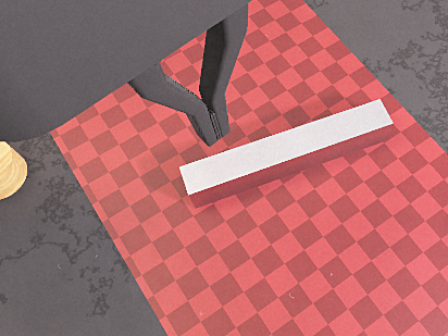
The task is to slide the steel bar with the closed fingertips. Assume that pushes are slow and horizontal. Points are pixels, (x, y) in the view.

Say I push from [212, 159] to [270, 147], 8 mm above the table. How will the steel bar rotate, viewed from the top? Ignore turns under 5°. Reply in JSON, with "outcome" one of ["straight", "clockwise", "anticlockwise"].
{"outcome": "straight"}
